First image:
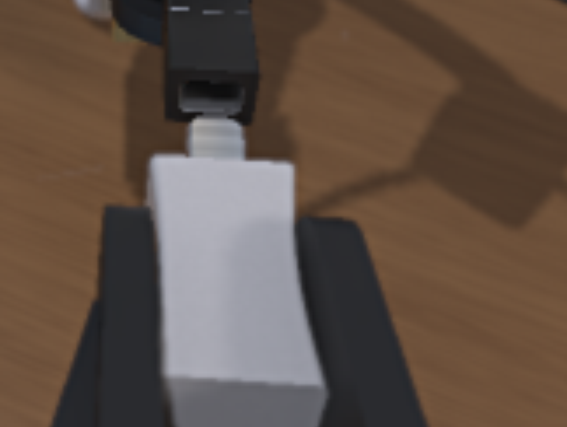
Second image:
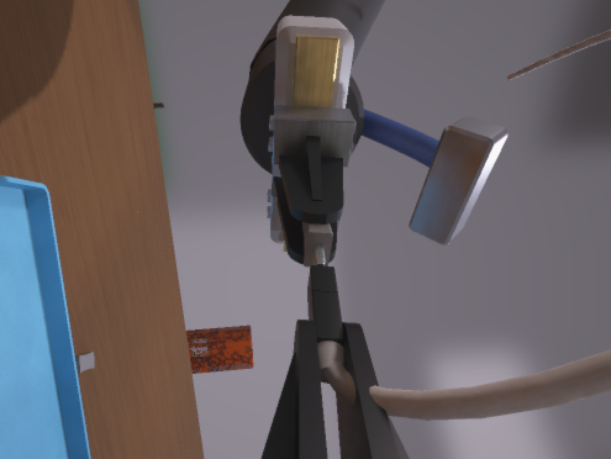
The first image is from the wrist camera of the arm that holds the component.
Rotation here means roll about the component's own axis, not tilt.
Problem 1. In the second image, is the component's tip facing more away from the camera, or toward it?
toward
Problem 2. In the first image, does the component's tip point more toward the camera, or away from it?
away
